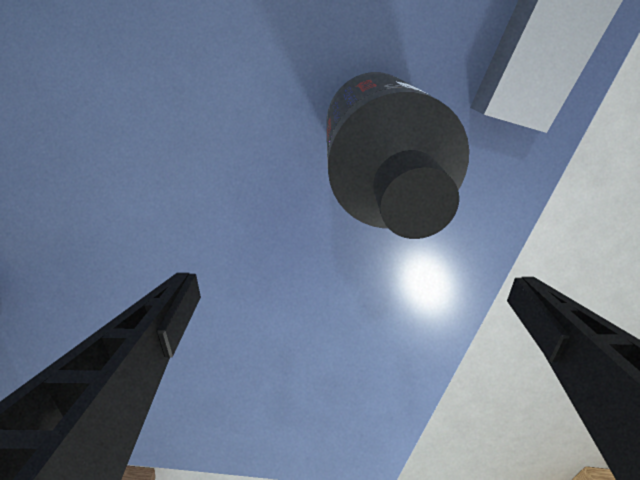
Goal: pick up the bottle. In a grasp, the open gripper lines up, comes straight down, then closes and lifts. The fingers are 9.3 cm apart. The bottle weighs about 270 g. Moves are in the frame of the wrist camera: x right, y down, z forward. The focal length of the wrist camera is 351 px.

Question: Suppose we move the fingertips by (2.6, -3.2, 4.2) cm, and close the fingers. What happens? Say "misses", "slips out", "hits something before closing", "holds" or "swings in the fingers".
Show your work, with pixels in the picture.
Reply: Open fingertips: (294, 197) and (516, 199)
Their height above the table: 12.2 cm
Way in: clear.
The fingers overlap it by 2.1 cm from their tips.
Width at the pads: 2.7 cm
Once gripped, the pads press on it about 10° from head-on.
Weight: about 270 g
Center of mass: (384, 143), 0.6 cm horizontally from the middle of where it's gripped
The pads can hold that.
Answer: holds

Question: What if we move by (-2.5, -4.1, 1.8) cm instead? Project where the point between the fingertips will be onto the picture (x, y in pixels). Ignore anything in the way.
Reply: (278, 163)

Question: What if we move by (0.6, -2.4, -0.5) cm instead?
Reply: (378, 206)
